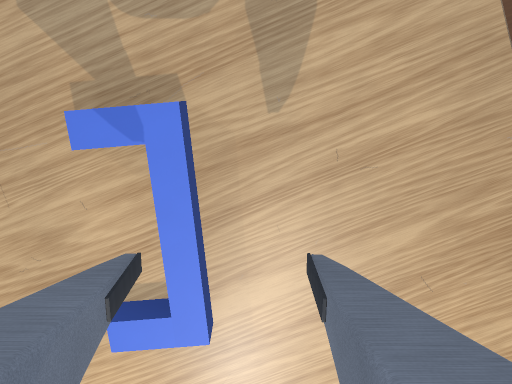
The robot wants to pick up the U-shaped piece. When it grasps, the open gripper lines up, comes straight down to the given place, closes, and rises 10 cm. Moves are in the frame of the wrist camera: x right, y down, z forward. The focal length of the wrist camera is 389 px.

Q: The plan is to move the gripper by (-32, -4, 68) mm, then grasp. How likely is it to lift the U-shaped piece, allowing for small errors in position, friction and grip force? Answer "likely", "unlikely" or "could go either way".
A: could go either way

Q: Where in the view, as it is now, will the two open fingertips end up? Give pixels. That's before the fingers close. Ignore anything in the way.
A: (119, 232) and (233, 232)

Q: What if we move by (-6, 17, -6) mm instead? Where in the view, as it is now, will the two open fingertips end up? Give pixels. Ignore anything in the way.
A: (119, 310) and (291, 310)

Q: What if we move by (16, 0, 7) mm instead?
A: (187, 258) and (344, 259)

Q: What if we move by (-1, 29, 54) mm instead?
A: (170, 298) and (291, 299)

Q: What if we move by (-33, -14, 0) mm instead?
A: (55, 225) and (221, 226)

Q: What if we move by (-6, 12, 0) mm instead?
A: (127, 294) and (292, 294)

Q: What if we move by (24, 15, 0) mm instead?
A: (203, 302) and (368, 302)

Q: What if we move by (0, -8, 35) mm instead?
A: (163, 231) and (296, 231)
